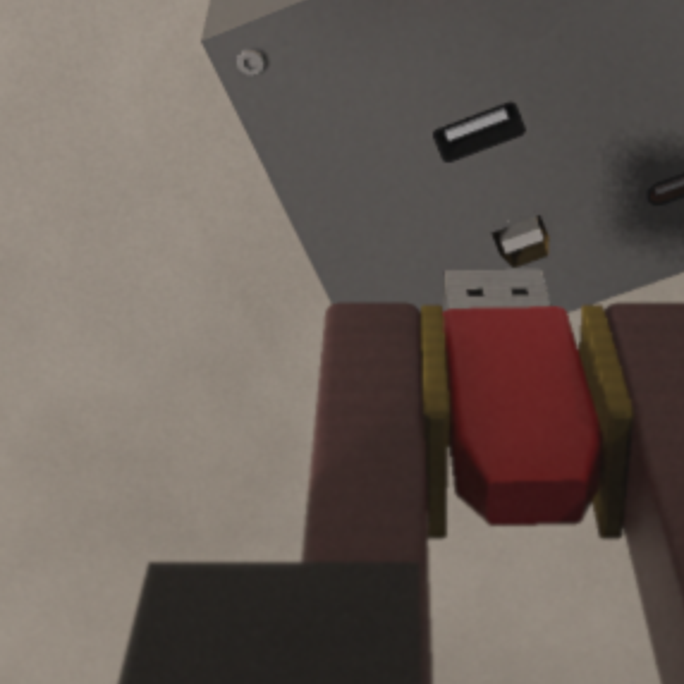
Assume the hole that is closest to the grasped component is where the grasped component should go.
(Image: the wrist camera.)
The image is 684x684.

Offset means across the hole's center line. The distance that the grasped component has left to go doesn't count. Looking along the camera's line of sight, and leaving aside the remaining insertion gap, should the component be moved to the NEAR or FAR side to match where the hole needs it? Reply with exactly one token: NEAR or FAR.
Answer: FAR

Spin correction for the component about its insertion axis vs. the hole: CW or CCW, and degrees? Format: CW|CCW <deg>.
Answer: CCW 22

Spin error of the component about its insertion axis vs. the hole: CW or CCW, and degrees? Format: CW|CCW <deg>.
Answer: CW 22

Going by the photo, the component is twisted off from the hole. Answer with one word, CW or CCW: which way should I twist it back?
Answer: CCW

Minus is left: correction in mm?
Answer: 2.6 mm

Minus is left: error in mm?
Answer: -2.6 mm

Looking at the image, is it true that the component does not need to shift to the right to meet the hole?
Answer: No
